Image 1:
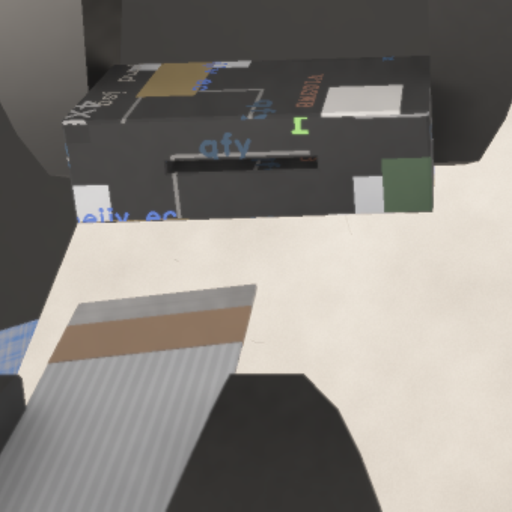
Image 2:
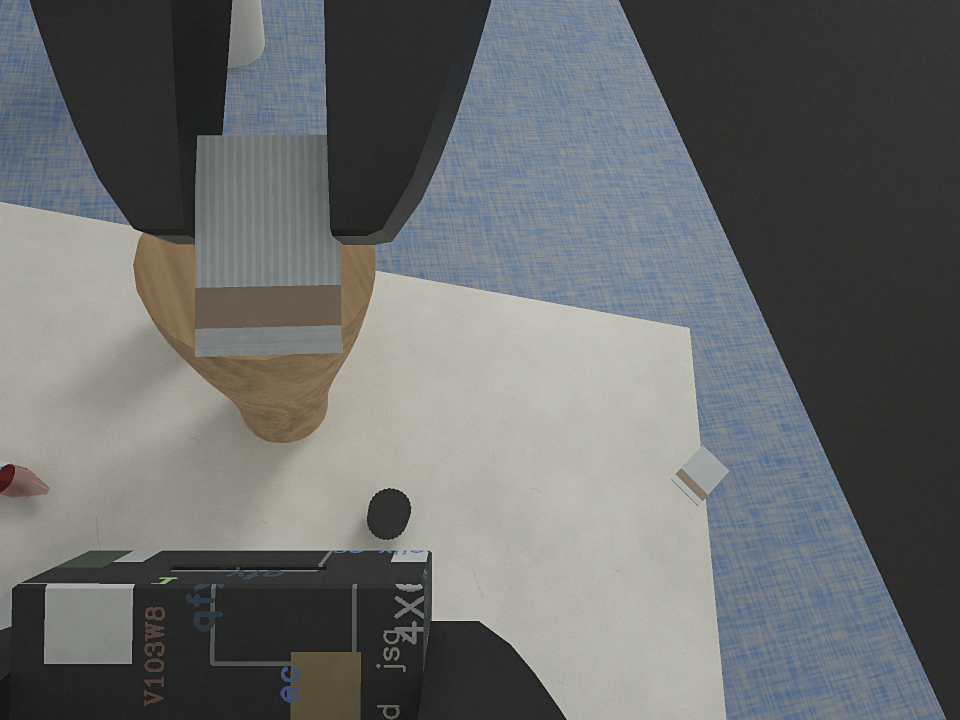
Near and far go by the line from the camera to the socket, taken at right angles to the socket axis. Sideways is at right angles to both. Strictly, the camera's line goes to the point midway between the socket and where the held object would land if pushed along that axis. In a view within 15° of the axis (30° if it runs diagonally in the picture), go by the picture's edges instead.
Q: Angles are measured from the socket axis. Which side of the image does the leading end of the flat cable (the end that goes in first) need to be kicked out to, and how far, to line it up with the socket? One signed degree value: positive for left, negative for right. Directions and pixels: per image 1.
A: -3°

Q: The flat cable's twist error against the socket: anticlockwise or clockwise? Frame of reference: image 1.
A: The twist error is anticlockwise.

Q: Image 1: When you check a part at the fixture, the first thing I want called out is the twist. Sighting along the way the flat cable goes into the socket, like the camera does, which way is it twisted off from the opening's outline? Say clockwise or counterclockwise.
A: counterclockwise

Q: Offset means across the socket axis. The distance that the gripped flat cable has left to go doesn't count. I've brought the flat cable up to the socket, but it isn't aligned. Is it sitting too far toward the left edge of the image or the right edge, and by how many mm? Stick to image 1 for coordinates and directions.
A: The left edge, 1.6 mm

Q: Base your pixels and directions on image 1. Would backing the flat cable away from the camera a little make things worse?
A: Yes

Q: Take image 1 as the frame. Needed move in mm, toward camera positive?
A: 2.2 mm

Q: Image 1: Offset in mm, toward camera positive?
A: -2.2 mm

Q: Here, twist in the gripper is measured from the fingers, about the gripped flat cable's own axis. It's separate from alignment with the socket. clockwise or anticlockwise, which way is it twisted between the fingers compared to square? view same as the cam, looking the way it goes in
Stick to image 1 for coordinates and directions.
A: anticlockwise

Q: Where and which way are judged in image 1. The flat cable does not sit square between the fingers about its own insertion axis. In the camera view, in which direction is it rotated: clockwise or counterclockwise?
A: Counterclockwise
